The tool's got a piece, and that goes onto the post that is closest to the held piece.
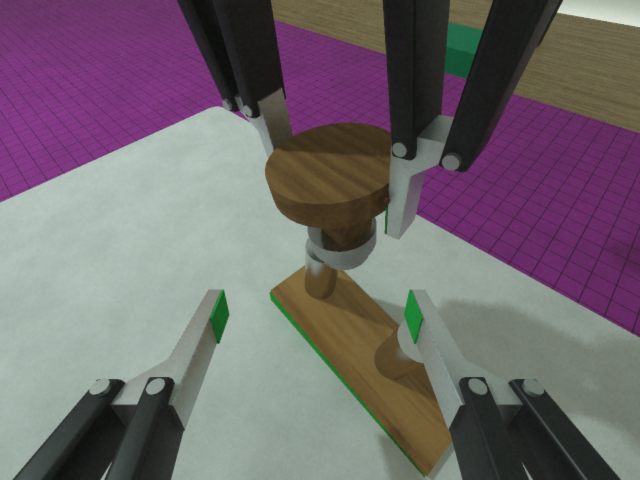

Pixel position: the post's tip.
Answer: (324, 246)
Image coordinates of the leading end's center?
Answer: (344, 250)
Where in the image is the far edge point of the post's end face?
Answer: (327, 231)
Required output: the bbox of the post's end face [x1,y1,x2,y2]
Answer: [305, 230, 343, 263]
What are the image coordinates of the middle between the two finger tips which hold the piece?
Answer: (339, 202)
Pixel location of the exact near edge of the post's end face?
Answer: (321, 262)
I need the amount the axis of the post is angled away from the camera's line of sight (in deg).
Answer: 33°
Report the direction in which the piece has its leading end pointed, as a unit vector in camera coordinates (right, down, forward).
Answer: [0.16, 0.64, 0.75]
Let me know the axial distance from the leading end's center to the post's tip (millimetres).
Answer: 8.1 mm
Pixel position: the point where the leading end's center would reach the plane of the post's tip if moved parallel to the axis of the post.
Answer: (342, 257)
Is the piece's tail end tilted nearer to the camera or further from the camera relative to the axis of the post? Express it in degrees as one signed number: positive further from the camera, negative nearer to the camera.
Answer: 5
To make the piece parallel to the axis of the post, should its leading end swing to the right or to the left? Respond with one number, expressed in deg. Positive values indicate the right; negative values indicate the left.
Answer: -13
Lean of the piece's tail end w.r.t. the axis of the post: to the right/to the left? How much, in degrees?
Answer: Left, 13°
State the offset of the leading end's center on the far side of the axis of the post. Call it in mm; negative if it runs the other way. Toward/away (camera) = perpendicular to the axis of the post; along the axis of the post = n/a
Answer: -5.4
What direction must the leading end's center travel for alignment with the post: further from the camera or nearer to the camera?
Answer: Further
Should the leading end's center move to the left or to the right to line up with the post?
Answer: Left
